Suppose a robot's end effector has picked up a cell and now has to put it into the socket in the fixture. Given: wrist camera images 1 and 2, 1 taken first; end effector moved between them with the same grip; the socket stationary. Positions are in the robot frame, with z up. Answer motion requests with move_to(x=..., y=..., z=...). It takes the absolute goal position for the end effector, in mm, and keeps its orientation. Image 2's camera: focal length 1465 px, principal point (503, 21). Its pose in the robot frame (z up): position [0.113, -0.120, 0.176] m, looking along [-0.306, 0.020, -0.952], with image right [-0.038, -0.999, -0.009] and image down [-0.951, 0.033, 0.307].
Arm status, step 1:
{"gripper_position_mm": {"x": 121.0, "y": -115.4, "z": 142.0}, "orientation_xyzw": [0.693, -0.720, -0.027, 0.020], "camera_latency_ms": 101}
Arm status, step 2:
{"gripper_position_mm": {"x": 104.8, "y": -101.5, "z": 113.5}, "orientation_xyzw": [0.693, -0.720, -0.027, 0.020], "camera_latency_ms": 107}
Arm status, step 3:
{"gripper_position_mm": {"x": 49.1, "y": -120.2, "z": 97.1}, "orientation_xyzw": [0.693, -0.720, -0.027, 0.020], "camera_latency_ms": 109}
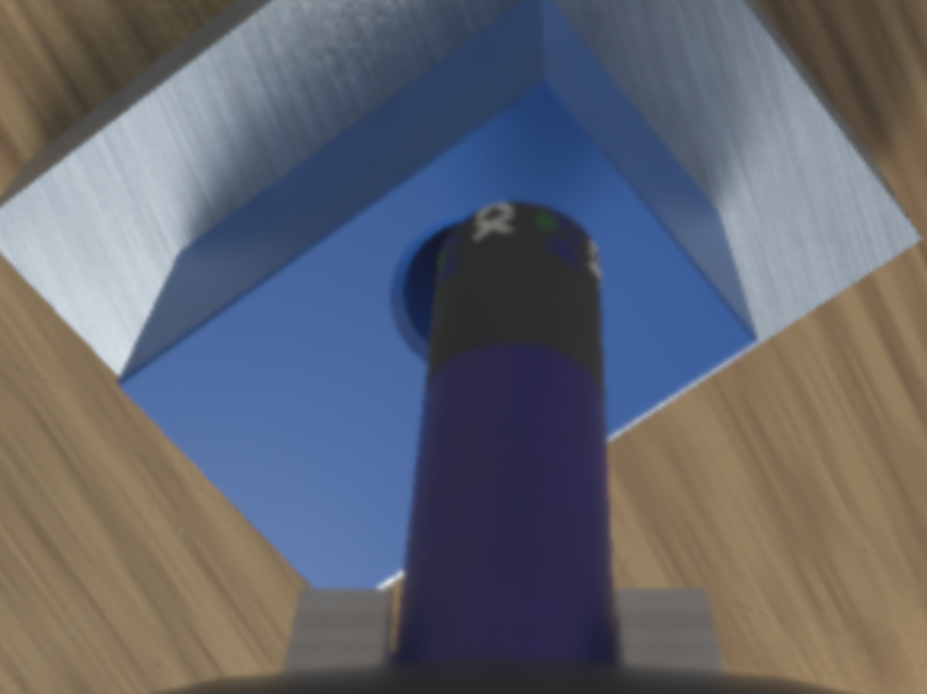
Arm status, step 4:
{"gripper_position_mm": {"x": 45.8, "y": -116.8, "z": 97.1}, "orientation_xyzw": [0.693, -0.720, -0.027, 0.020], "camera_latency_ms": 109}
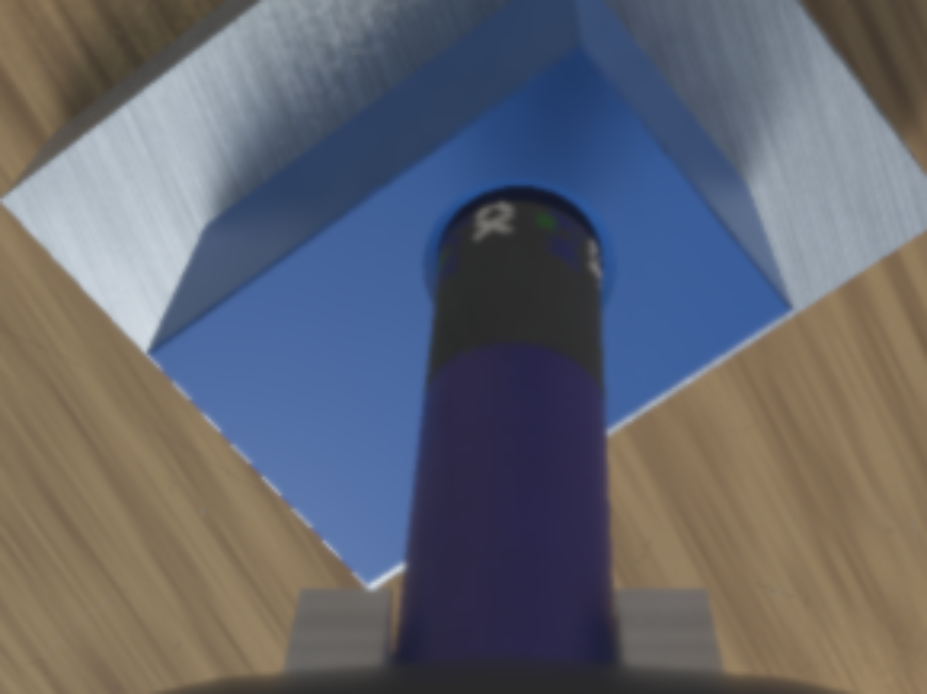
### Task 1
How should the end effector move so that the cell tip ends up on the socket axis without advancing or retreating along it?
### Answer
move_to(x=40.9, y=-116.7, z=97.1)

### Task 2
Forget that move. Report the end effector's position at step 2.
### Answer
{"x": 104.8, "y": -101.5, "z": 113.5}
